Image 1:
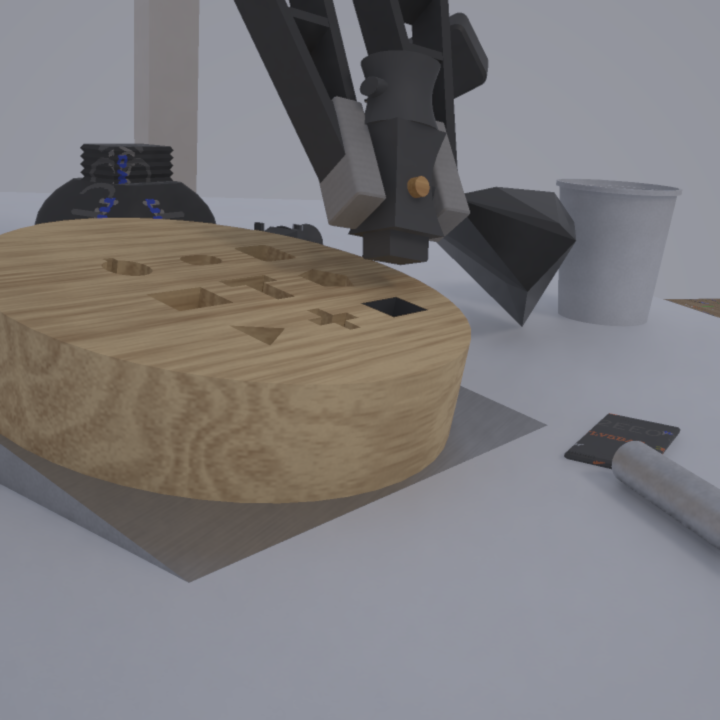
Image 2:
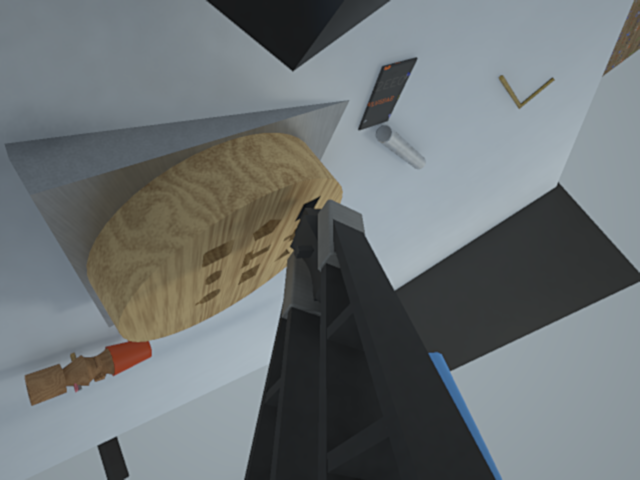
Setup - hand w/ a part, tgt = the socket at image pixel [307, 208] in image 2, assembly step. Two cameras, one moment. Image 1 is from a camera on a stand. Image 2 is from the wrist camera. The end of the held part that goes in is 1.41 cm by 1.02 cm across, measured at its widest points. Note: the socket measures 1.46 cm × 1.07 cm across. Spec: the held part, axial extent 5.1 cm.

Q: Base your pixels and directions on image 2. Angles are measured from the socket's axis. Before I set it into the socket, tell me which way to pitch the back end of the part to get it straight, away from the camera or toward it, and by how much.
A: Away from the camera by 23°
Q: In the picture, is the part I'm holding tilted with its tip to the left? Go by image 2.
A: No
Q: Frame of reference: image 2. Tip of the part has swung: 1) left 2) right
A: 2
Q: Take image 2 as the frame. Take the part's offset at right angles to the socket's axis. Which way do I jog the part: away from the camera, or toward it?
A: away
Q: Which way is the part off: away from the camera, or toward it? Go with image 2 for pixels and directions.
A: toward
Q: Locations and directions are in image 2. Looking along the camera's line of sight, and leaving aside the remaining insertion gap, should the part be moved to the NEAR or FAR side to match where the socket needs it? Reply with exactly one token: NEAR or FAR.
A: FAR
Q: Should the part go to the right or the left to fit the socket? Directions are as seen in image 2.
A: It should go to the right.
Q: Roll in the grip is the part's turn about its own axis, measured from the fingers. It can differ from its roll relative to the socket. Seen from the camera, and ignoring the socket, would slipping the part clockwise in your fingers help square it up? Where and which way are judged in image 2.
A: Yes
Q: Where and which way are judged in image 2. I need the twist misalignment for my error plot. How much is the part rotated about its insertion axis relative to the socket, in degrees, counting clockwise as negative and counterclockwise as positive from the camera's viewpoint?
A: -10°
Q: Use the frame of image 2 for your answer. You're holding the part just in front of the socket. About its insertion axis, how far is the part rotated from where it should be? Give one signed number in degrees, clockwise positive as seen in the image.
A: +10°
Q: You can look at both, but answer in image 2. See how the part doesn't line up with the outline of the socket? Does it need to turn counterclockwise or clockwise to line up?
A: counterclockwise
